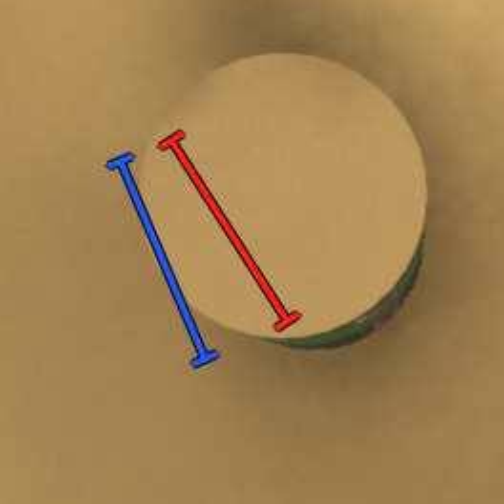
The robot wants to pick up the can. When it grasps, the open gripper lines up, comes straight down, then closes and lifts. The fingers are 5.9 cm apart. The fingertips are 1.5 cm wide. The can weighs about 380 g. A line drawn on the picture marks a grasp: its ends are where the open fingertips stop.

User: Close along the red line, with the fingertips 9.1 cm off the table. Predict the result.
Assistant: A finger hits the can on the way in.
